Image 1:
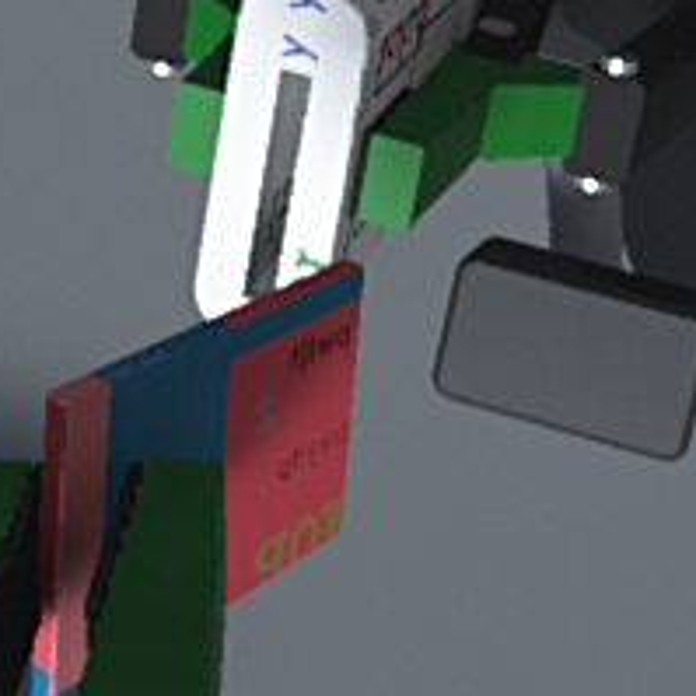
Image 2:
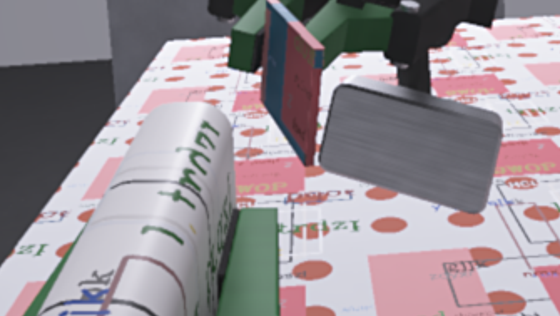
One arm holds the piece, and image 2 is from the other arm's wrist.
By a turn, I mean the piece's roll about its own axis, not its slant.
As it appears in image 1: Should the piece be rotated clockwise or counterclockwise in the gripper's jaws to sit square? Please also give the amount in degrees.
counterclockwise, 6°

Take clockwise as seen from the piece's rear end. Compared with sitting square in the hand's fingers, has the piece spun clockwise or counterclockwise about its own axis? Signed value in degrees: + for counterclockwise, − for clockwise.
-6

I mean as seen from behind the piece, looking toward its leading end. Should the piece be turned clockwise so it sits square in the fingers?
no
